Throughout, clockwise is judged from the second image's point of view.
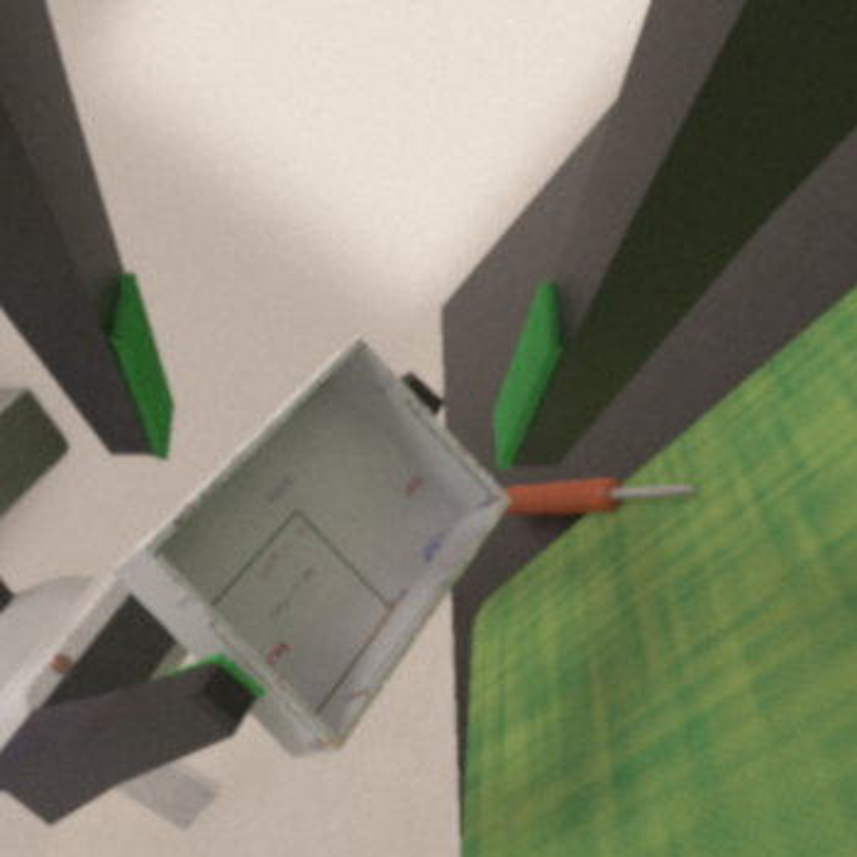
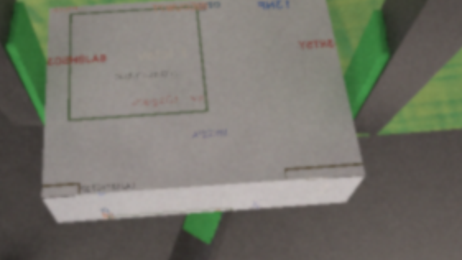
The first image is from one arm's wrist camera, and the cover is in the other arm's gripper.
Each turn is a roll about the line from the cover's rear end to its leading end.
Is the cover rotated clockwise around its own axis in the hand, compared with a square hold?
No
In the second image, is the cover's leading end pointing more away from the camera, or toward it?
Away
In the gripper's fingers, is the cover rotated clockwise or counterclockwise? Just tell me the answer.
Counterclockwise
